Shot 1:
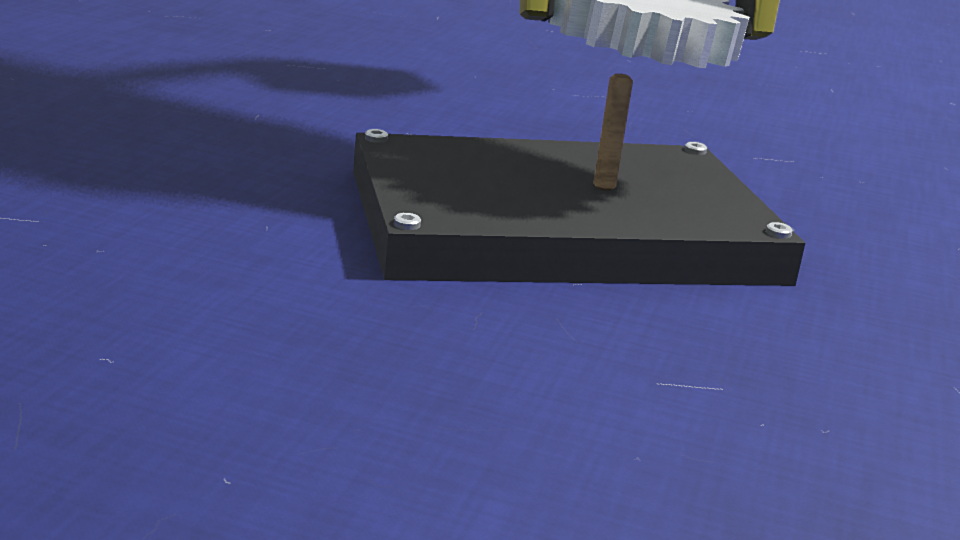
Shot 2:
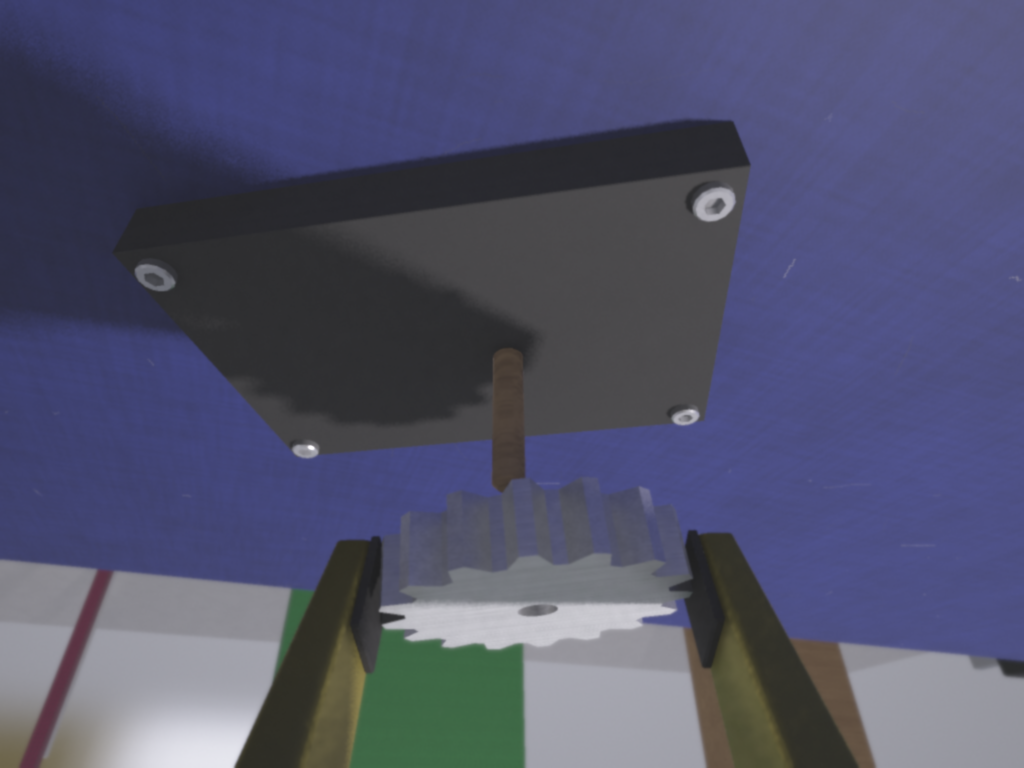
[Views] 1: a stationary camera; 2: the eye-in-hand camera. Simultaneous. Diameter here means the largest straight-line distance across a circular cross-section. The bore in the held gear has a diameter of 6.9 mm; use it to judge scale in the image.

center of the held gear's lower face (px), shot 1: (642, 36)
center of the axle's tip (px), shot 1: (621, 75)
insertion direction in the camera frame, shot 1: [-0.11, 0.91, 0.41]
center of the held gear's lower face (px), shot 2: (530, 544)
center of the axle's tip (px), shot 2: (508, 488)
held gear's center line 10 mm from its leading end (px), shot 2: (536, 601)
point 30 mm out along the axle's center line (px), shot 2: (509, 658)
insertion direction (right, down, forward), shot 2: [-0.01, -0.81, 0.59]
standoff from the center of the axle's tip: 11 mm
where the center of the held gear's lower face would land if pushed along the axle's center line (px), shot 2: (529, 488)
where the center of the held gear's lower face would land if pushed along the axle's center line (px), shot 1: (635, 76)
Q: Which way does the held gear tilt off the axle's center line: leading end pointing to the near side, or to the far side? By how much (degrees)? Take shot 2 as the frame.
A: 0°
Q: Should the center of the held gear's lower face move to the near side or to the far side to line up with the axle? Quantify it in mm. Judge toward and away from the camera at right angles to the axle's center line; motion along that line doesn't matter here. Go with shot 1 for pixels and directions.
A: near side, 1 mm
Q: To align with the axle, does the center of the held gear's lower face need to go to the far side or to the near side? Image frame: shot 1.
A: near side
